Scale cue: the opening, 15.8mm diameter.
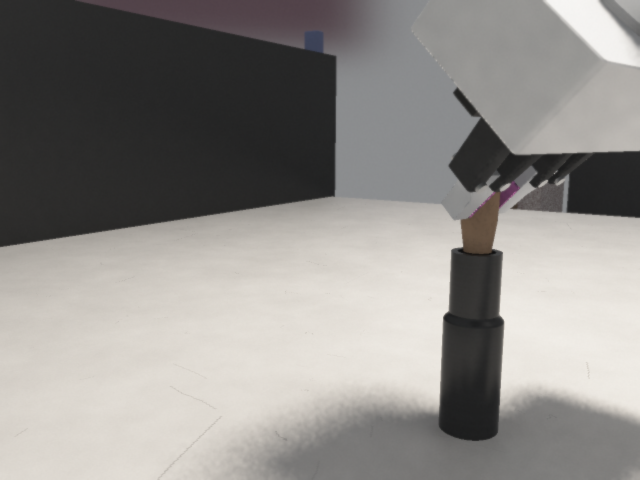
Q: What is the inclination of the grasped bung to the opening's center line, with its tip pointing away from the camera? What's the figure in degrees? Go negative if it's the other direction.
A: 0
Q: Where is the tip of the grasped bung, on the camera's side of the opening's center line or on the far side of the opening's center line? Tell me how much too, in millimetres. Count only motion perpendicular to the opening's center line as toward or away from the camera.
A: Hard to tell from this view: somewhere between 3 mm to the camera's side and 7 mm to the far side. A closer look or another angle would help.
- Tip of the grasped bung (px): [477, 251]
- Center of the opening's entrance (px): [476, 251]
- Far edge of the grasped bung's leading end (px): [477, 248]
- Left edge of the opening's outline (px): [457, 250]
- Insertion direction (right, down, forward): [-0.01, 0.99, 0.17]
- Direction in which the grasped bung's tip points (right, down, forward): [-0.01, 0.99, 0.17]
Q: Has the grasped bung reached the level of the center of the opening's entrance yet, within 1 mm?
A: Yes
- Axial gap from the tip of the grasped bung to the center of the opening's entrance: 0 mm
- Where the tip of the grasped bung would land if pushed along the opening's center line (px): [477, 251]
